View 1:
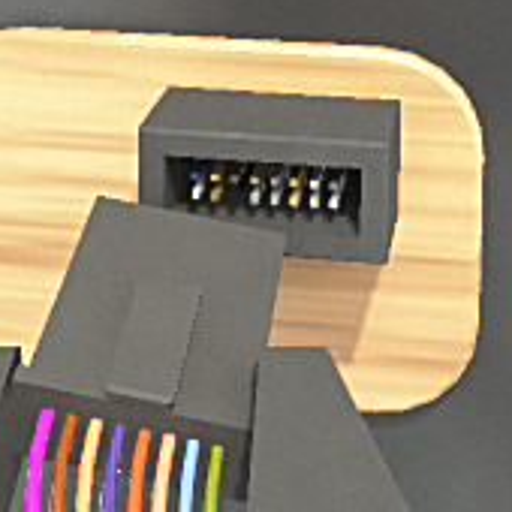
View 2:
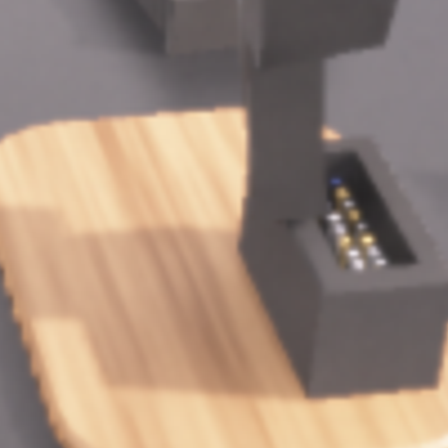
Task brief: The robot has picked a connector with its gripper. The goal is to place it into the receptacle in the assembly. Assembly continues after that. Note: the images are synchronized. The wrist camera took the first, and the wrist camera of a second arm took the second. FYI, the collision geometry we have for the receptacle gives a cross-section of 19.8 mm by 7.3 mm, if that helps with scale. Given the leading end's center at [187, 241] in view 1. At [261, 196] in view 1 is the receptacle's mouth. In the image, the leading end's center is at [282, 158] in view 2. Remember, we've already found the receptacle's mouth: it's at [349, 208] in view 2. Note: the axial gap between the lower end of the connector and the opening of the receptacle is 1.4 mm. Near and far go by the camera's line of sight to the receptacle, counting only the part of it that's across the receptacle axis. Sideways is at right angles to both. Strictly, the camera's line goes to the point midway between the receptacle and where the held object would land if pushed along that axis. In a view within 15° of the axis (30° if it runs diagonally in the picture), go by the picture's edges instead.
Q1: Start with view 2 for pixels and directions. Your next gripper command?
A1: Tilt the connector's rear end 6.1 degrees to the right and 6.8 degrees further from the camera, pivoting on its leading end. Turn it 11.3 degrees anticlockwise, as seen from its rear end. Shift the connector 6.7 mm to the right and 5.2 mm nearer to the camera. Then push it straight in.
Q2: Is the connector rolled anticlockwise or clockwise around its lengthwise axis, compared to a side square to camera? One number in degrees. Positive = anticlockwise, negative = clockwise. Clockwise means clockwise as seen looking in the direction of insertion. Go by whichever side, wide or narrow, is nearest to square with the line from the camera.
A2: 3.3
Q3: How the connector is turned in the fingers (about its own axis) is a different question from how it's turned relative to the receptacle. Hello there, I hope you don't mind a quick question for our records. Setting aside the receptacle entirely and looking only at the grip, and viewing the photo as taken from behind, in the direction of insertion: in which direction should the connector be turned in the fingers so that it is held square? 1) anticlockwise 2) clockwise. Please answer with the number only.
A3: 1
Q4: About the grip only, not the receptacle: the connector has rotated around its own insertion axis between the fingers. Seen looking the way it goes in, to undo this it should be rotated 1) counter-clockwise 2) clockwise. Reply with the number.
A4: 1
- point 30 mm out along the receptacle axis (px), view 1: [189, 353]
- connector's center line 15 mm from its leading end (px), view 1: [160, 337]
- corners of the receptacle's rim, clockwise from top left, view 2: [282, 155], [355, 149], [420, 264], [342, 271]
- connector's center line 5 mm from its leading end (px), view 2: [281, 115]
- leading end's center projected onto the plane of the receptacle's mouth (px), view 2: [281, 171]
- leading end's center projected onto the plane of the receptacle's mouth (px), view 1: [190, 234]
